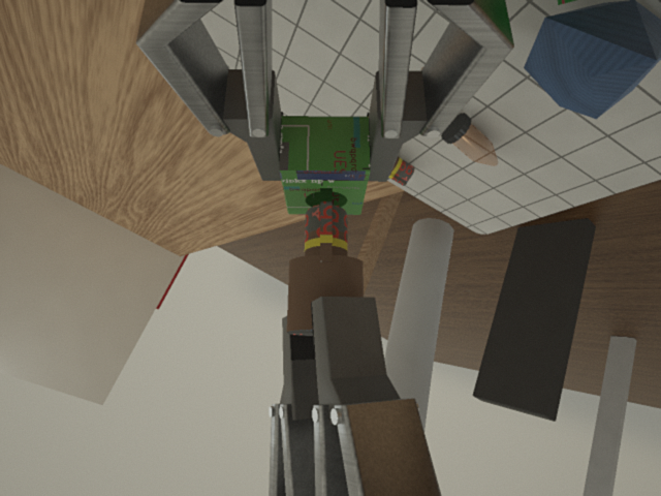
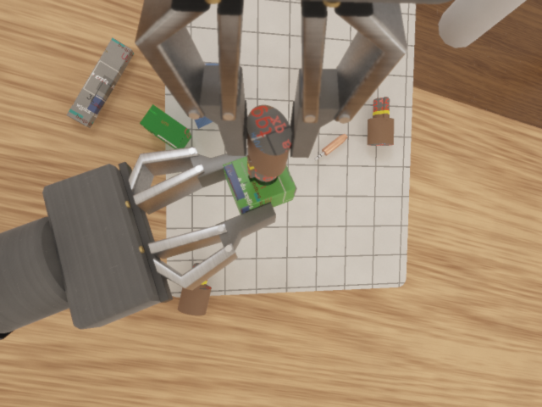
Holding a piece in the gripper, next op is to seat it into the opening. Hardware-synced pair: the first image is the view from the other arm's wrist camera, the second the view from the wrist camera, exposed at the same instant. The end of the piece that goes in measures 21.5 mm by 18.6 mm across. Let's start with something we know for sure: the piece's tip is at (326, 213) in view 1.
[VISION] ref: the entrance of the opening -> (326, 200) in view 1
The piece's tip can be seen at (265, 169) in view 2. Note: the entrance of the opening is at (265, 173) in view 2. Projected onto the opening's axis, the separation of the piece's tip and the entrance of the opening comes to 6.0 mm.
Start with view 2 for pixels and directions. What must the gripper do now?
It's lined up and straight, so guide it straight in.
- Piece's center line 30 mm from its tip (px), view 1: (325, 278)
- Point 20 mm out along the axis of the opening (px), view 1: (326, 242)
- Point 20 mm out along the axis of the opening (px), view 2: (266, 160)
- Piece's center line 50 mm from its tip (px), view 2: (269, 132)
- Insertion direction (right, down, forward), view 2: [-0.04, 0.29, 0.96]
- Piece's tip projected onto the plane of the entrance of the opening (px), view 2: (265, 172)
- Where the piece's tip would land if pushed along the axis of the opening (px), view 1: (326, 200)
